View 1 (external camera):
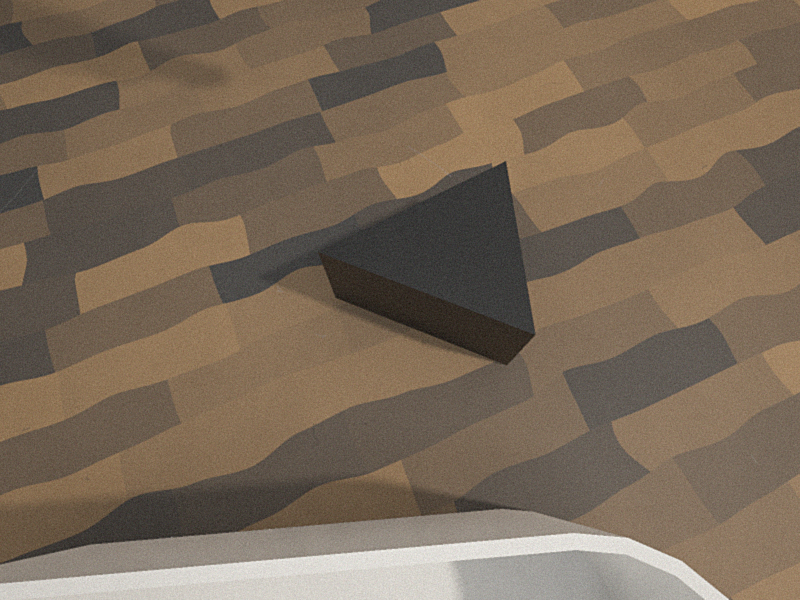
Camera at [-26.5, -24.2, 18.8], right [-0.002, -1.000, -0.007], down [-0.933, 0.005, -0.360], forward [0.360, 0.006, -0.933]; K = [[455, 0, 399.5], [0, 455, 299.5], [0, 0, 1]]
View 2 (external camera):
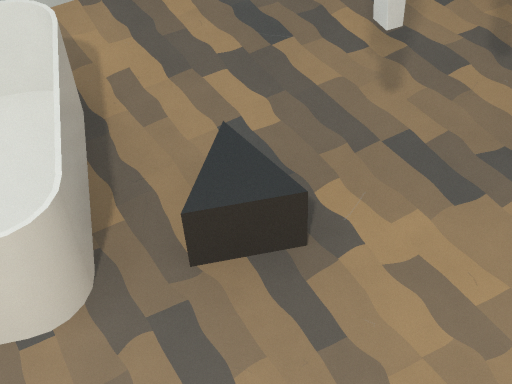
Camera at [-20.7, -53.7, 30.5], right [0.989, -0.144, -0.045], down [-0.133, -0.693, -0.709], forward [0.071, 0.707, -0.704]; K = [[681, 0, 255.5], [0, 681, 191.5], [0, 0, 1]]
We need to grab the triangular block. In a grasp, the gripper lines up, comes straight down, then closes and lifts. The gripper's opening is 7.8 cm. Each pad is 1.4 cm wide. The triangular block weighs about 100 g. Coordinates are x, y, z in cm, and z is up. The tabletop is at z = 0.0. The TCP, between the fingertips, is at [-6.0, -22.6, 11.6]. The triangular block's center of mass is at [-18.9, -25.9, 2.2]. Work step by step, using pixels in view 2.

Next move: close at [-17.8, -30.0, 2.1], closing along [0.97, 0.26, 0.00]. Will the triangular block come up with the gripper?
Open fingertips: [202, 276] and [333, 228]
Their height above the table: 2.1 cm
Way in: clear.
Between the pads: nothing. They close 0.4 cm to the side of it.
Answer: No
